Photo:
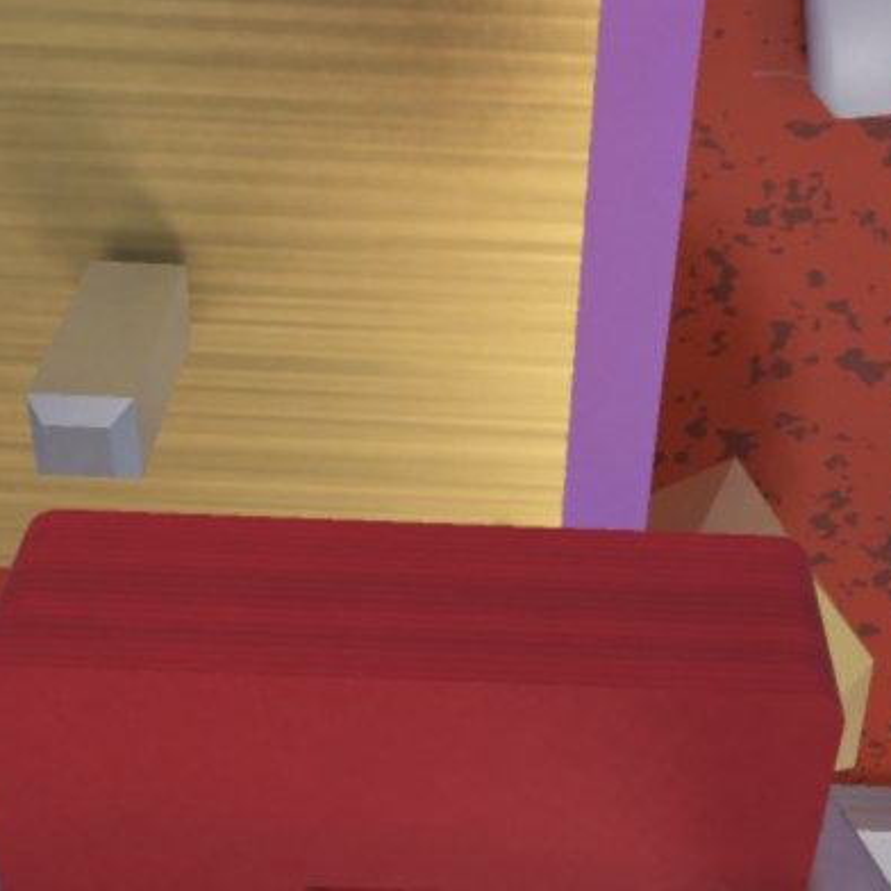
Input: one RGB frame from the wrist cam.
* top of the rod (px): (79,451)
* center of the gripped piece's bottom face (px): (415,775)
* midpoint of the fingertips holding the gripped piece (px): (411,849)
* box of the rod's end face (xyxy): [42, 424, 115, 477]
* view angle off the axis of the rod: 46 deg
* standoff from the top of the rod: 2.86 cm
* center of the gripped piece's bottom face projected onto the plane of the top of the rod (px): (446,446)

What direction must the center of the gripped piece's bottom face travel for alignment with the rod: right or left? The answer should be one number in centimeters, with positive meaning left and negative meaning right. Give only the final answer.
2.78

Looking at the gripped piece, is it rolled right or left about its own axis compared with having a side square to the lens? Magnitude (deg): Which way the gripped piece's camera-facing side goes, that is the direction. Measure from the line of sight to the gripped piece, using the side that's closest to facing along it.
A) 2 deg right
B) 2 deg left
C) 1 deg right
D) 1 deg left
B

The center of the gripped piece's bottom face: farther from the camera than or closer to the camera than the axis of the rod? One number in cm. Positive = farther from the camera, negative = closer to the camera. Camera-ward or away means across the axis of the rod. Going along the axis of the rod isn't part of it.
-0.88

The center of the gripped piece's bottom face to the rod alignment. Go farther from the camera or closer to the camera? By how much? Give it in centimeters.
farther, 0.88 cm

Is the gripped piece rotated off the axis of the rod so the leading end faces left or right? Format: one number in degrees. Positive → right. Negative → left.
-1

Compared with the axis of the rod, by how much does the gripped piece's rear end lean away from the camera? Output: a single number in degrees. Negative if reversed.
0
